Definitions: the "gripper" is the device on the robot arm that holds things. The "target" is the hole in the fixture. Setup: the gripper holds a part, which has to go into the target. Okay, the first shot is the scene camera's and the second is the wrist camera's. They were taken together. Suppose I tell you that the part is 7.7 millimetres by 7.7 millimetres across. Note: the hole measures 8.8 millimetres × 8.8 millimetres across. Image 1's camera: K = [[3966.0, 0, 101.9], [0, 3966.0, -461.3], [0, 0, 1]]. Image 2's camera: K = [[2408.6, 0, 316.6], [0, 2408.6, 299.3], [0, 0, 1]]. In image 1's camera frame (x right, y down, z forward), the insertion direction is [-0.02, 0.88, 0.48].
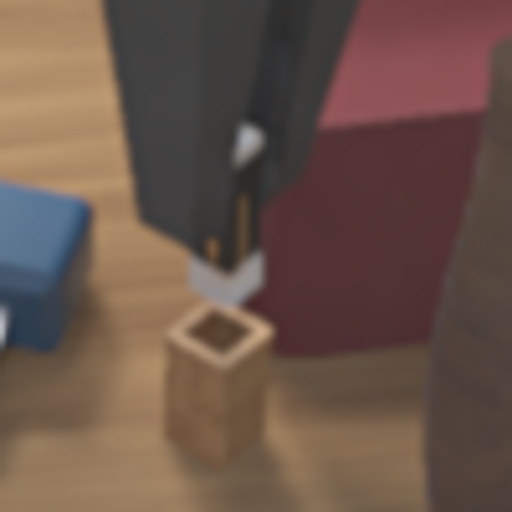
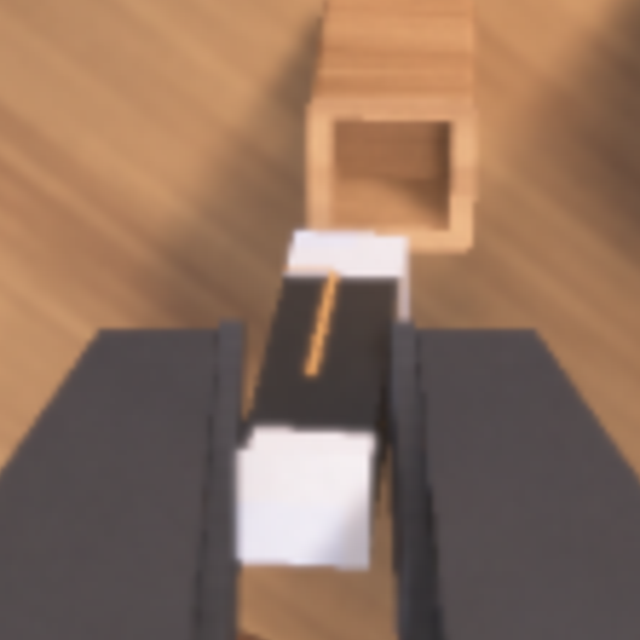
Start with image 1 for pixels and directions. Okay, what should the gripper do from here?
Swing the part's tail end 2.5° to the right and 2.1° further from the camera, pivoting on its tip. Move the part 1 mm to the left and 4 mm further from the camera. Then guide it straight in.
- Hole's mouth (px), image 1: (218, 331)
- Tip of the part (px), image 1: (225, 286)
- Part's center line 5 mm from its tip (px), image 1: (225, 261)
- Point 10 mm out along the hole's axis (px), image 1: (221, 281)
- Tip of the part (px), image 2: (351, 283)
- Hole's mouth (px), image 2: (392, 174)
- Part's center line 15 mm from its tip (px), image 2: (329, 388)
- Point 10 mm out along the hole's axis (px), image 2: (388, 235)
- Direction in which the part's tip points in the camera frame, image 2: [0.11, -0.45, 0.88]
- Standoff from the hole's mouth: 12 mm
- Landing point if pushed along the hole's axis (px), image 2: (357, 207)
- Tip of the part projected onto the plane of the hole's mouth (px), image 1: (222, 347)
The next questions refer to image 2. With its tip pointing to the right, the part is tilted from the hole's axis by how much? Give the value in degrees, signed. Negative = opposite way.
+3.2
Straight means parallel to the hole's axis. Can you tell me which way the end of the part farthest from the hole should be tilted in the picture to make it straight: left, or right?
Right
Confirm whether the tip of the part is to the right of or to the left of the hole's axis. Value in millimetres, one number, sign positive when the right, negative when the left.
-2
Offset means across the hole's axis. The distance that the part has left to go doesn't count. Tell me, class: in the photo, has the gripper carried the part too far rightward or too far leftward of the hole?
It has carried it too far leftward.
